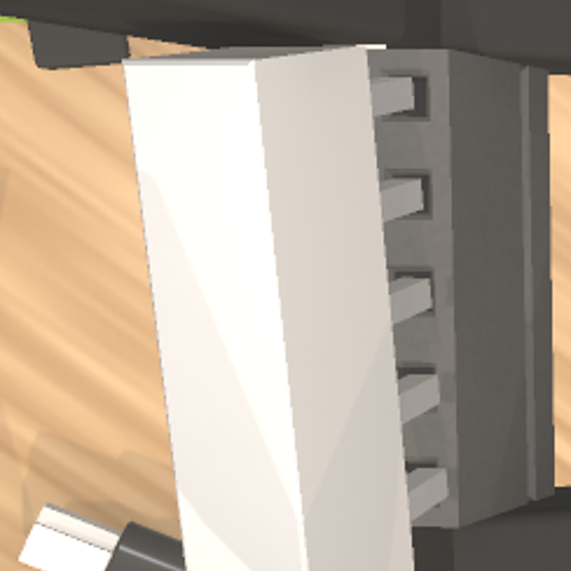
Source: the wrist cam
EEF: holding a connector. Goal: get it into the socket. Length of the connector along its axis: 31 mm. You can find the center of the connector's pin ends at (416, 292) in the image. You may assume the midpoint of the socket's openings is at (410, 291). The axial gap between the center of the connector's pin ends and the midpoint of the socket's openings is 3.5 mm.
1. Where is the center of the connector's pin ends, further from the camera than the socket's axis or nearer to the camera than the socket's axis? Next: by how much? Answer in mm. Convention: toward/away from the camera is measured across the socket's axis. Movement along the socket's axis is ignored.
2 mm nearer
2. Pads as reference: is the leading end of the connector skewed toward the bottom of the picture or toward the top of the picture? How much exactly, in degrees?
10 degrees up
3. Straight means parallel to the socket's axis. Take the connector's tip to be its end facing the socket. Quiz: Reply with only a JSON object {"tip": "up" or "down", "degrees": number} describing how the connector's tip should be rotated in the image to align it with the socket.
{"tip": "down", "degrees": 8}
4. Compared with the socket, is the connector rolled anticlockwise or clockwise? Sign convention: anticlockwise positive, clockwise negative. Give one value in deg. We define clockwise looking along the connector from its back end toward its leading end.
0
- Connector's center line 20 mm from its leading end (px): (301, 341)
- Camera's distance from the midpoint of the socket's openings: 17.4 cm
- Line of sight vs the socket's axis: 25 degrees
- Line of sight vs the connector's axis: 26 degrees
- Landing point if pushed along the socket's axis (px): (434, 291)
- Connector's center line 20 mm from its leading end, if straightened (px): (295, 300)
